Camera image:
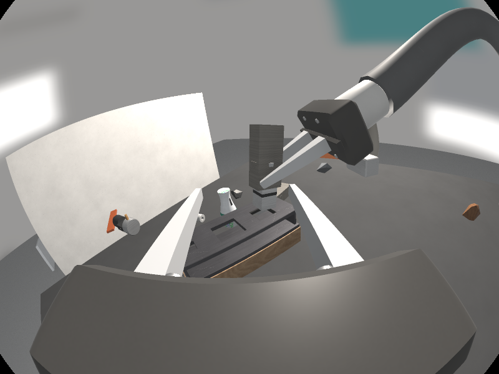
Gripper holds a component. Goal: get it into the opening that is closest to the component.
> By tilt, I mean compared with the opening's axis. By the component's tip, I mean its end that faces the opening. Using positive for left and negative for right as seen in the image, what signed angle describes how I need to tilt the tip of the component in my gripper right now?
-10°

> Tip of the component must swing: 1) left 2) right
2

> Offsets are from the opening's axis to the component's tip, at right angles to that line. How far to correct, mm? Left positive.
2.9 mm

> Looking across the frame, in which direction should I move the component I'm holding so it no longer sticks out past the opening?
To the left.

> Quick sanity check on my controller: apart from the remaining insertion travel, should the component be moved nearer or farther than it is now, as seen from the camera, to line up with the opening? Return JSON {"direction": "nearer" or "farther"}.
{"direction": "farther"}

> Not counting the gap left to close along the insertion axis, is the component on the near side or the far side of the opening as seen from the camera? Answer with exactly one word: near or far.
near

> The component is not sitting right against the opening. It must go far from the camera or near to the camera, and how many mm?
Far from the camera, by 4.1 mm.

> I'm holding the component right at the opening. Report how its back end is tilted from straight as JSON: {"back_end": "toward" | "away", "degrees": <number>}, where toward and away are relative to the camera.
{"back_end": "away", "degrees": 6}

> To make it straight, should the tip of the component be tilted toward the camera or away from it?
The tip should be tilted 6° away from the camera.

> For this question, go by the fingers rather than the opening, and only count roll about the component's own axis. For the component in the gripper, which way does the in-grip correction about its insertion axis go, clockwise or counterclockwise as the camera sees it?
clockwise
